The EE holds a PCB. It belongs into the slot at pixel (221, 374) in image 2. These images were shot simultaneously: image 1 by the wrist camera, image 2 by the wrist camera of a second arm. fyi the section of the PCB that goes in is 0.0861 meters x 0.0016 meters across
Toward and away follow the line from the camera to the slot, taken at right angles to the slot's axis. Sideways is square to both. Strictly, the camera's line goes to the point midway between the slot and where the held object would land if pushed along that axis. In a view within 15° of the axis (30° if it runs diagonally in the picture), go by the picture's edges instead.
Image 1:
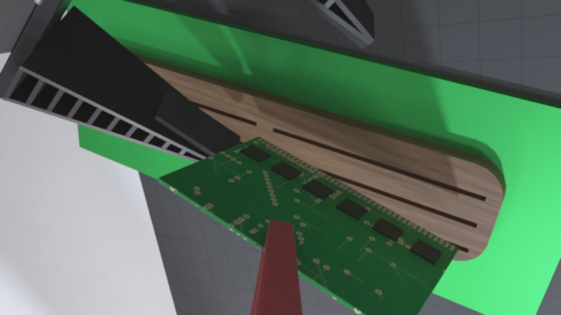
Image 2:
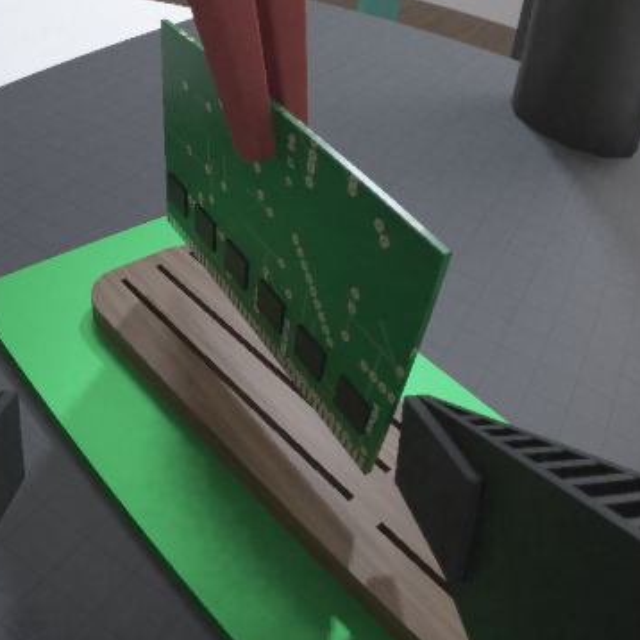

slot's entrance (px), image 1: [370, 161]
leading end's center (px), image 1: [350, 189]
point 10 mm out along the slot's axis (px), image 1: [360, 171]
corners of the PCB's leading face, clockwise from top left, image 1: [263, 138], [454, 245], [452, 248], [262, 141]
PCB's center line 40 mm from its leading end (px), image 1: [295, 229]
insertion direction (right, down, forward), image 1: [0.49, -0.37, 0.79]
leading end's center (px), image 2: [254, 327]
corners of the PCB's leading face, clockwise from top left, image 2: [170, 225], [176, 223], [365, 464], [358, 468]
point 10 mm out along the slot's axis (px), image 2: [223, 343]
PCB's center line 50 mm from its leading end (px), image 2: [270, 135]
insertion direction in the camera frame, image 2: [-0.04, 0.76, 0.64]
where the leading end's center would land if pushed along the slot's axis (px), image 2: [249, 366]
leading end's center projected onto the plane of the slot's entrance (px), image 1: [362, 176]
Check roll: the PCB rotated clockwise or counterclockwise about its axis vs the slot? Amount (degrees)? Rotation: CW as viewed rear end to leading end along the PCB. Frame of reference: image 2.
clockwise, 9°
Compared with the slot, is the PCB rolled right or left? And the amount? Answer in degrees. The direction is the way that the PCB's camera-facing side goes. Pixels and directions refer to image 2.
left, 9°
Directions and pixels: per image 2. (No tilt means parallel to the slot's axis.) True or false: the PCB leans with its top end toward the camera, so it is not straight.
True
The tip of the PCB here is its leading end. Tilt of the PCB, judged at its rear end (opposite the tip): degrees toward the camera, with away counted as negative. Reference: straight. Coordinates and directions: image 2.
6°
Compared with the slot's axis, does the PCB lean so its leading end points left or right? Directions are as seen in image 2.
right
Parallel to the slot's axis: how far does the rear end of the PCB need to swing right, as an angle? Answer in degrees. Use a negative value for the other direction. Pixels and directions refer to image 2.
+2
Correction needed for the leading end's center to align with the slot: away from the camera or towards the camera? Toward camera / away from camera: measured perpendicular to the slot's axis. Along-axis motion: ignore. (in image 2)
towards
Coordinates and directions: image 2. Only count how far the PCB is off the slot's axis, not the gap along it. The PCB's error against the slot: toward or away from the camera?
Away
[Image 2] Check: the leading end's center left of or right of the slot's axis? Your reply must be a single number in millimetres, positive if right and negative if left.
+6.4
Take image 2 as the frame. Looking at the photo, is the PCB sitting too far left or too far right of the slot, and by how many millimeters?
Too far right, 6.4 mm
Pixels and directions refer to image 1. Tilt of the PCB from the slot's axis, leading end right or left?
right
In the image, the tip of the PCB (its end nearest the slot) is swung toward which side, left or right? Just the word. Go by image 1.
right
